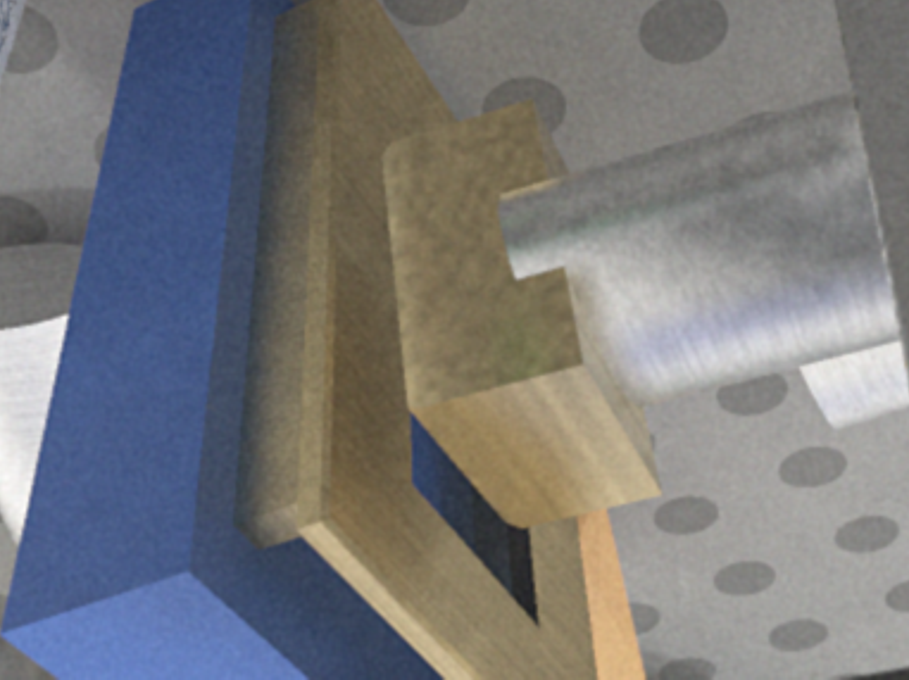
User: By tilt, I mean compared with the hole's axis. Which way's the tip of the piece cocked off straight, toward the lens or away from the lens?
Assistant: Toward
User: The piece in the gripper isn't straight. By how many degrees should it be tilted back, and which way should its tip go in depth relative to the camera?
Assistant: 4.6°, tip away from the camera
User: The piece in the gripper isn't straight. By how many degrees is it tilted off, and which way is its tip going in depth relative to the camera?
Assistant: 4.6°, tip toward the camera
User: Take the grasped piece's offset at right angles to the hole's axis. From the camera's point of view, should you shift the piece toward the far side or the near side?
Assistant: The far side
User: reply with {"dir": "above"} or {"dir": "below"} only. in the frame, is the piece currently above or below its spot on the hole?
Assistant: {"dir": "above"}
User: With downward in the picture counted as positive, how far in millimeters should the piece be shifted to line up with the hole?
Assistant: +7.3 mm
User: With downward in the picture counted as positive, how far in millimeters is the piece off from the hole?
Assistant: -7.3 mm
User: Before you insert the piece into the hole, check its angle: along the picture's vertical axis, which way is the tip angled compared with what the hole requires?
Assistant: Up
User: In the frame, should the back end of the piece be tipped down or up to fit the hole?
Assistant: up
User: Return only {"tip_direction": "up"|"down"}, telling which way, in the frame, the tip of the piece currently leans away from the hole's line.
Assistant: {"tip_direction": "up"}
